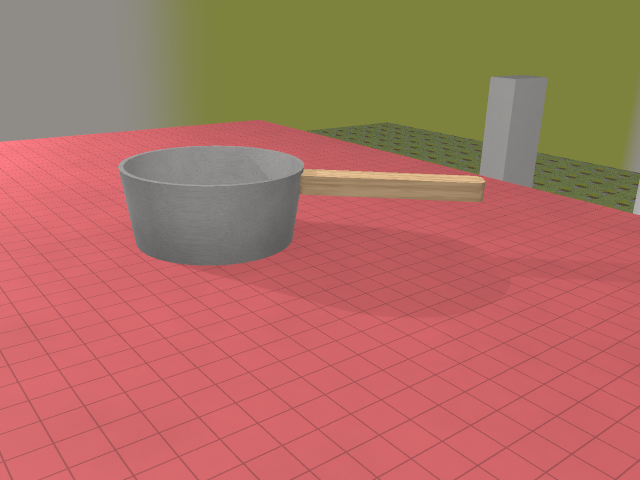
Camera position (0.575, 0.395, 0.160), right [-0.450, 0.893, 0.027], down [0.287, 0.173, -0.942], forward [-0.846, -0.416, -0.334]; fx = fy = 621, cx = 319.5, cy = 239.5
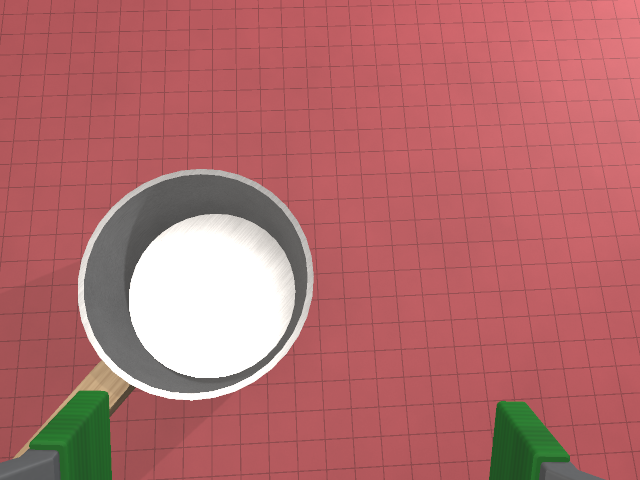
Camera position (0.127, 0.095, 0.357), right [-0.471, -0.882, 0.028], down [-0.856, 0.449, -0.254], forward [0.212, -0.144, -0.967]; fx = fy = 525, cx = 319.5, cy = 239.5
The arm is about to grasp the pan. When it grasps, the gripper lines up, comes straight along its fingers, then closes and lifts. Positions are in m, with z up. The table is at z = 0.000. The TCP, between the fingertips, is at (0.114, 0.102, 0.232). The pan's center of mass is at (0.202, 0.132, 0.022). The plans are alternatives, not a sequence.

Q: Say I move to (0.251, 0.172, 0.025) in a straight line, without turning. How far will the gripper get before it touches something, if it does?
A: All the way

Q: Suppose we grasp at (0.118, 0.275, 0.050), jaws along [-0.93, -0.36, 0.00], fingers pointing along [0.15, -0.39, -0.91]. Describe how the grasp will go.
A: It swings in the fingers, since they grip too far from its center of mass.
